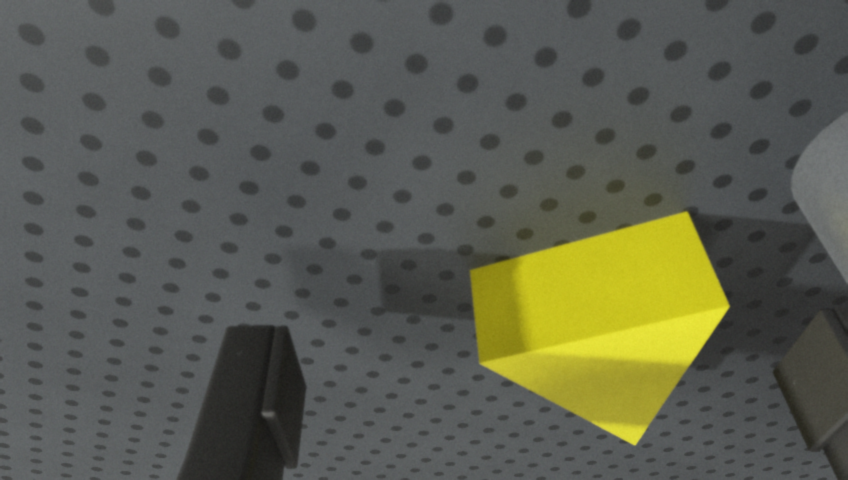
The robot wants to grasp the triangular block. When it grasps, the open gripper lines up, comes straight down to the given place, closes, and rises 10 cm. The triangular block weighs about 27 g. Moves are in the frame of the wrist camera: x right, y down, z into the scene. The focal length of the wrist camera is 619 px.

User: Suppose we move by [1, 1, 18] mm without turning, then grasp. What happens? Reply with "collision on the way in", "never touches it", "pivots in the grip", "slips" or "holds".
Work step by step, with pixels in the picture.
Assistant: Open fingertips: [316, 348] and [749, 335]
Their height above the table: 12 mm
Way in: clear.
The fingers overlap it by 13 mm from their tips.
Width at the pads: 43 mm
Once gripped, the pads press on it head-on.
Weight: about 27 g
Center of mass: [600, 331], 4 mm horizontally from the middle of where it's gripped
The pads can hold that.
Answer: holds
